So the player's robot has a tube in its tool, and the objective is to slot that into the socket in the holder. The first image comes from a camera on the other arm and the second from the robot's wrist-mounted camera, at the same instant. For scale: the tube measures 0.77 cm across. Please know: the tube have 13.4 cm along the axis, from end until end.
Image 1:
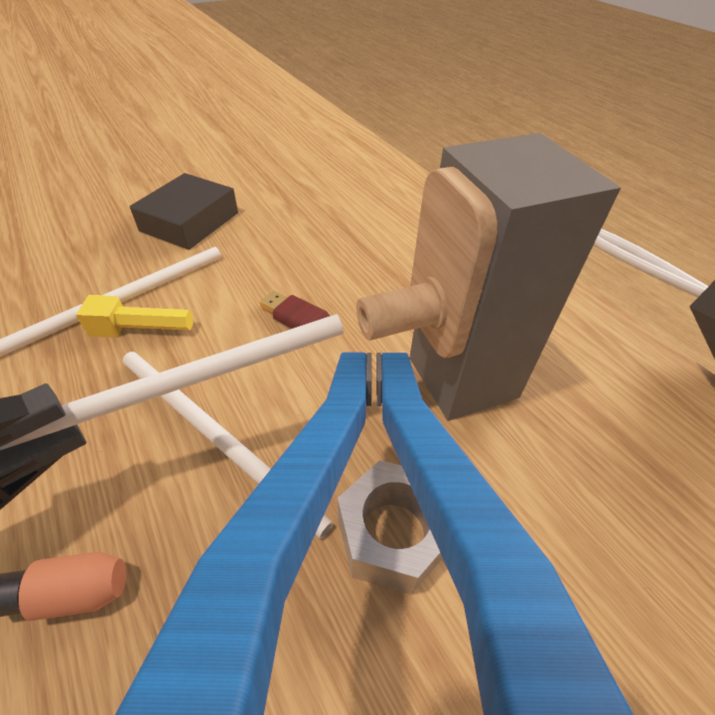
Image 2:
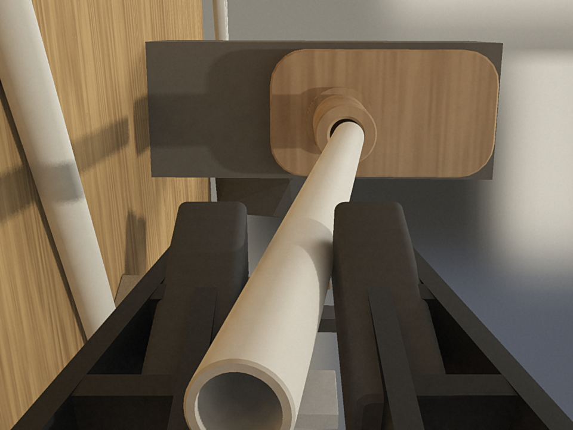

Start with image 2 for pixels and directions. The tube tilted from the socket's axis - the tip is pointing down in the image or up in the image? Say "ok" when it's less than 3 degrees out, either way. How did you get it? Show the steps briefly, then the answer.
Tip at [348, 137]
50 mm back along its center line: [333, 175]
If it were straight, that would be at [367, 177]
The difference has a component of 2.2 px up in the image
At about 5.43 px/mm, that's 2.2 / 5.43 = 0.4 mm
Its rear end leans asin(0.4 / 50) = 0° that way
So: ok

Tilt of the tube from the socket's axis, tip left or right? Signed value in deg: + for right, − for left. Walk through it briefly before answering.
Tip at [348, 137]
50 mm back along its center line: [333, 175]
If it were straight, that would be at [367, 177]
The difference has a component of 33.6 px left
At about 5.54 px/mm, that's 33.6 / 5.54 = 6.1 mm
Its rear end leans asin(6.1 / 50) = 7° that way, so its tip points right
So: 7
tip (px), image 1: [340, 324]
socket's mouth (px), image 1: [363, 319]
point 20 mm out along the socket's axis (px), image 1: [312, 332]
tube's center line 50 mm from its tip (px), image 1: [207, 368]
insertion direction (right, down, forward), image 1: [0.93, -0.26, 0.26]
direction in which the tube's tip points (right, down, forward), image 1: [0.93, -0.33, 0.16]
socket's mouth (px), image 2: [345, 135]
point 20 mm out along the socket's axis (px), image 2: [351, 147]
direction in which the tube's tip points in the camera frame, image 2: [0.14, -0.24, 0.96]
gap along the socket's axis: 9.1 mm
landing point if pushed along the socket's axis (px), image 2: [346, 132]
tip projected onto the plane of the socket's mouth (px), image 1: [362, 318]
